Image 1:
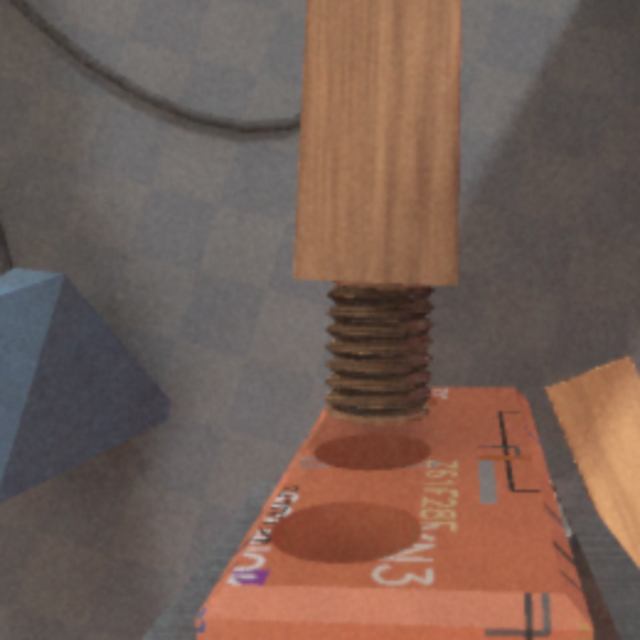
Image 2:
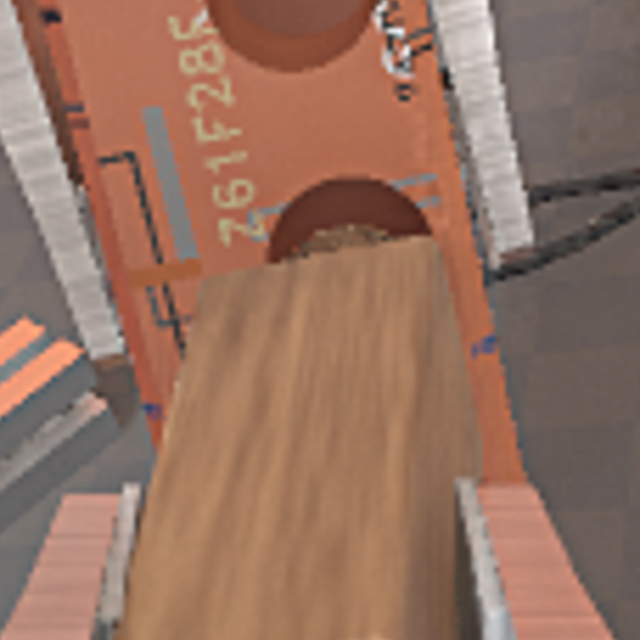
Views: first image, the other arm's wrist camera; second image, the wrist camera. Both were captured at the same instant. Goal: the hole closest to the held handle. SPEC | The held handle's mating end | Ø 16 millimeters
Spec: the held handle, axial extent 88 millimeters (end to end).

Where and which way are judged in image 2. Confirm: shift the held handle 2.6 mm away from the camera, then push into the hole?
Not yet. That move goes the wrong way. Tilt the held handle's tail end 2.4° right, pivoting on its tip. Move the held handle 2.6 mm towards the camera. Then guide it straight in.
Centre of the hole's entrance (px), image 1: (373, 451)
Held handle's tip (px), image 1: (377, 412)
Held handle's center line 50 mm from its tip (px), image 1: (387, 58)
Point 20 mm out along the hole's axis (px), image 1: (370, 315)
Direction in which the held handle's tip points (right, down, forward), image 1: [-0.03, 0.98, 0.19]
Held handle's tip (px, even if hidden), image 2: (352, 298)
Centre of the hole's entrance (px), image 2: (351, 258)
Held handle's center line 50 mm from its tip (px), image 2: (320, 508)
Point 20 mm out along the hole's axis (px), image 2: (350, 321)
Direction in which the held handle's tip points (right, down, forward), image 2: [0.11, -0.28, 0.95]
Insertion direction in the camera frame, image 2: [0.06, -0.28, 0.96]
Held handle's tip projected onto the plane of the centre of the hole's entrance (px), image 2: (352, 283)
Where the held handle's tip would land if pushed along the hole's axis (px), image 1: (378, 445)

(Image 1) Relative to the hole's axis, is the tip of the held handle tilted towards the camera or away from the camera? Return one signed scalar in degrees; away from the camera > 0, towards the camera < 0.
0.3
